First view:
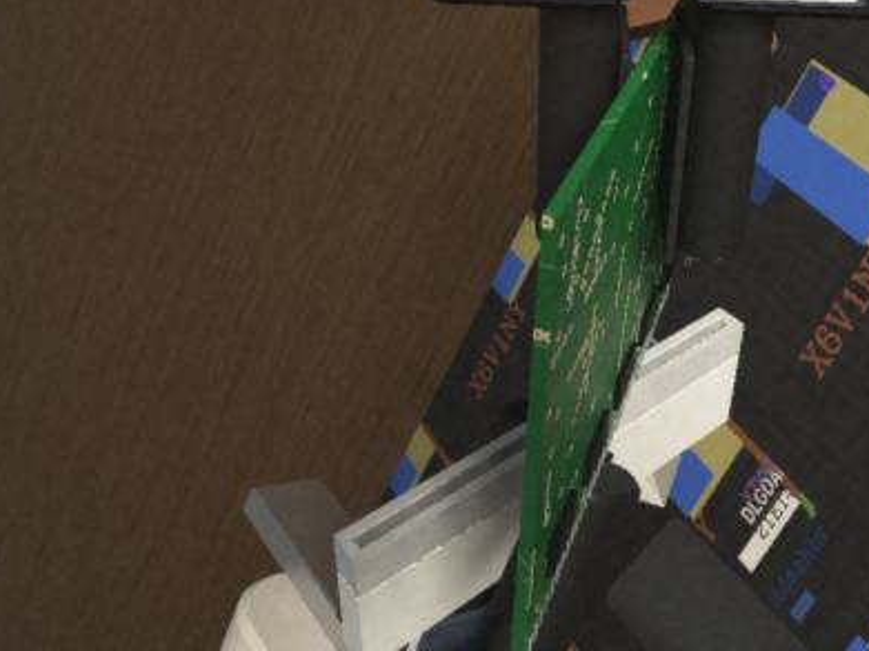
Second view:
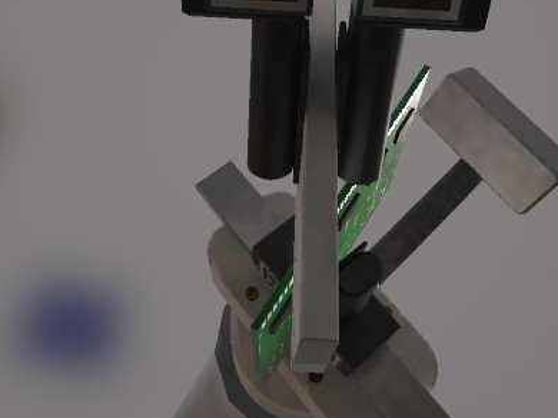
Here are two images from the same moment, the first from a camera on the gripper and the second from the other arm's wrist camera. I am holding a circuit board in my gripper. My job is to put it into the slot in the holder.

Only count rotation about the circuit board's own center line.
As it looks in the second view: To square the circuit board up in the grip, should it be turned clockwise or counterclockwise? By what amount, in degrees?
17° clockwise

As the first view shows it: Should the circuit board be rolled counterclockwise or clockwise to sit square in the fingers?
Counterclockwise
